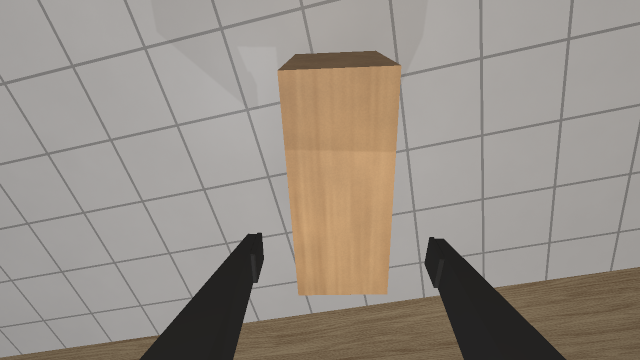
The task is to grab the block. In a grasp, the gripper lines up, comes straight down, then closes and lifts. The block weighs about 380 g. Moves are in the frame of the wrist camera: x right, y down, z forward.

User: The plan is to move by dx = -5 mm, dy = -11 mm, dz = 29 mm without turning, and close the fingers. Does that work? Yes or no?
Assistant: Yes
